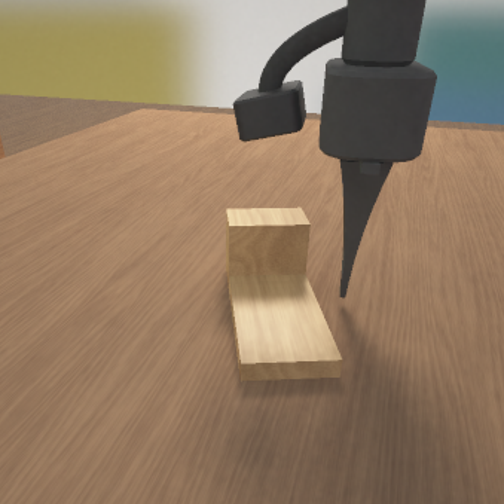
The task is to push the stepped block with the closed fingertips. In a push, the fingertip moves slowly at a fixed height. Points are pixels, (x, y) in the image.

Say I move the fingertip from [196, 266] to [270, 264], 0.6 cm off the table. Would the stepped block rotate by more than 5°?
Yes
